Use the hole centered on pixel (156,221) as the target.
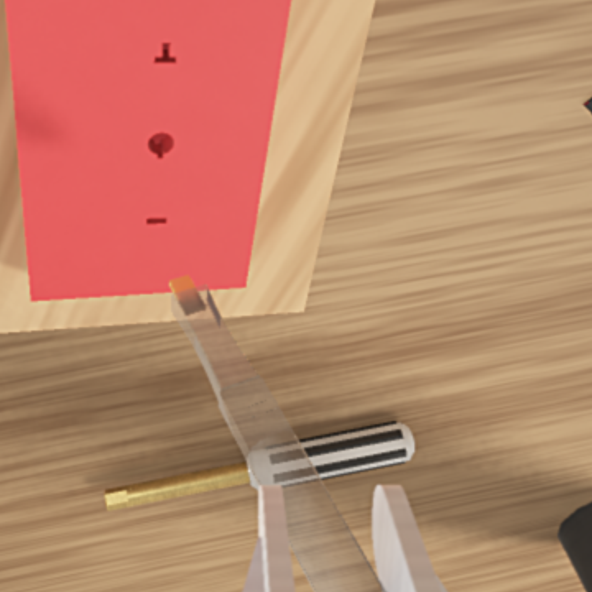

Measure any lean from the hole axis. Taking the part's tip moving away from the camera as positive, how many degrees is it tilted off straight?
-3°

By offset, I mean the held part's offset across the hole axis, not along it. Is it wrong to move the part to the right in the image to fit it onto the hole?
Yes

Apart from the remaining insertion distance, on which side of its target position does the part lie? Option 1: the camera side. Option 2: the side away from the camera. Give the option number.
1

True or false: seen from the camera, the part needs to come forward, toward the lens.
False

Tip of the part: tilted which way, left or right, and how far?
13° to the left

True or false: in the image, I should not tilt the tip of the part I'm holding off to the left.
True
